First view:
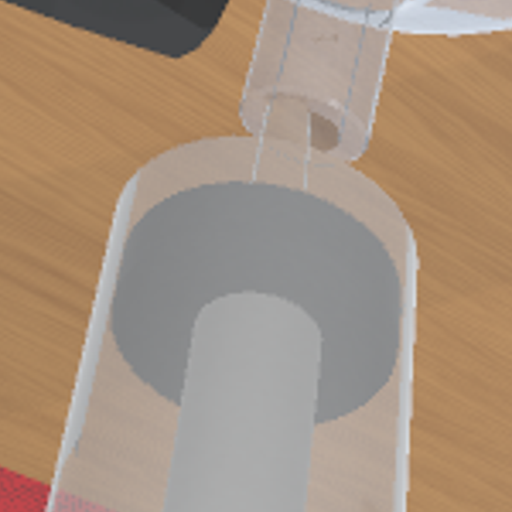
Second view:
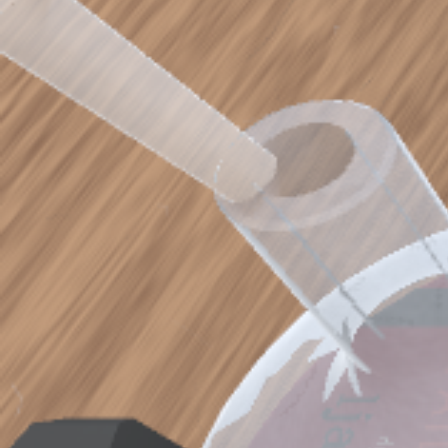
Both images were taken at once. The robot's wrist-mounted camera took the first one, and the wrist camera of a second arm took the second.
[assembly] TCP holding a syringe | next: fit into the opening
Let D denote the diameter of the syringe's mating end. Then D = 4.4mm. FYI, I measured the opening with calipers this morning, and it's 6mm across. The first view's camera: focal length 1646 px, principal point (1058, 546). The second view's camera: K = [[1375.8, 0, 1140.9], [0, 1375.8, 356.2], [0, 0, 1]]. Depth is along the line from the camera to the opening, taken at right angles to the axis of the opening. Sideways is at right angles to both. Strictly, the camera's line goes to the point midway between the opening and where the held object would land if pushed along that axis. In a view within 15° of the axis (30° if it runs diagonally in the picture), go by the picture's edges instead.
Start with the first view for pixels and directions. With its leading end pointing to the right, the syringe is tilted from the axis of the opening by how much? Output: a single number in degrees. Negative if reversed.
-3
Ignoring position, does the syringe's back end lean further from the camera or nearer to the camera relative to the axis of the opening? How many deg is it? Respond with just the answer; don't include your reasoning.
nearer, 18 degrees
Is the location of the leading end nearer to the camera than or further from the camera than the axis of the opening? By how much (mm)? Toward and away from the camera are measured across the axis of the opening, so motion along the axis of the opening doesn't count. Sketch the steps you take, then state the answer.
The first view: leading end at (288, 114), opening at (304, 130)
The second view: leading end at (251, 178), opening at (302, 159)
Let g be the gap along the axis, d the offset away from the first view's camera, and s the offset to the right in the first view
s ≈ -1.4 mm
In the first view it looks -0.9 mm out along the axis: 0.81 g + 0.59 d = -0.9
In the second view it looks -2.9 mm across the axis (right is positive): 0.91 d + 0.41 s = -2.9
Solving: g = 0.8 mm, d = -2.6 mm
Answer: nearer, 2.6 mm
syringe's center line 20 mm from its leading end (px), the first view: (268, 265)
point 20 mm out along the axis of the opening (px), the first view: (258, 322)
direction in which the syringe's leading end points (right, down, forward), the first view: [-0.21, -0.75, 0.62]
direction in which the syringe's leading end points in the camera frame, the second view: [0.31, 0.49, 0.81]
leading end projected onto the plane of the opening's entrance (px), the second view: (258, 186)
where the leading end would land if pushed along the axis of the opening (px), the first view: (290, 108)
